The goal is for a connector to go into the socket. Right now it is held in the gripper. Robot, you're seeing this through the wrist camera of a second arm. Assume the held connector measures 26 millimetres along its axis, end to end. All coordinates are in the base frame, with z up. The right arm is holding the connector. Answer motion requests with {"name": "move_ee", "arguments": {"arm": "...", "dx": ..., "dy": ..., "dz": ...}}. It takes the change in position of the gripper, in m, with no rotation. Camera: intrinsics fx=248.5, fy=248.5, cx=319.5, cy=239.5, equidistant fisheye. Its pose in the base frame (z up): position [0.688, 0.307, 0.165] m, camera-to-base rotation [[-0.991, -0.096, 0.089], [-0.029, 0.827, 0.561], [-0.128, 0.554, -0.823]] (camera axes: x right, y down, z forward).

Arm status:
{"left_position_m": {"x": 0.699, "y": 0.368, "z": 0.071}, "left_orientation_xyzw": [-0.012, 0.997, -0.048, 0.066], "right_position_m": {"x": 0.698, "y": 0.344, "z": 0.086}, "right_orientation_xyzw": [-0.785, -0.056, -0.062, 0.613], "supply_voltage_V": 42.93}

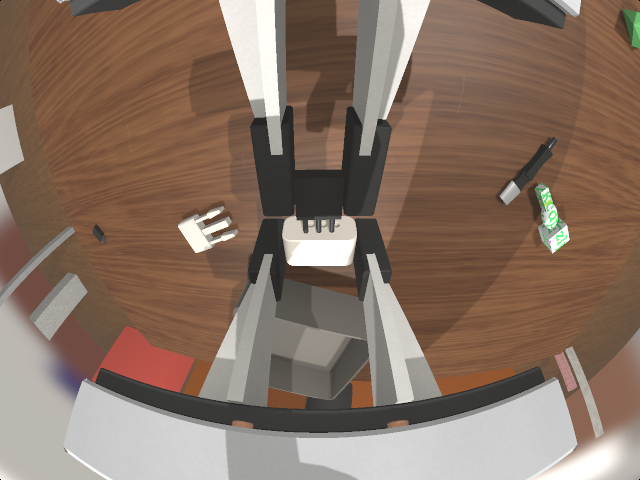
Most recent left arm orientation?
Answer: [-0.012, 0.997, -0.048, 0.066]

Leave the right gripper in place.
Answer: {"name": "move_ee", "arguments": {"arm": "right", "dx": 0.000, "dy": 0.000, "dz": 0.000}}
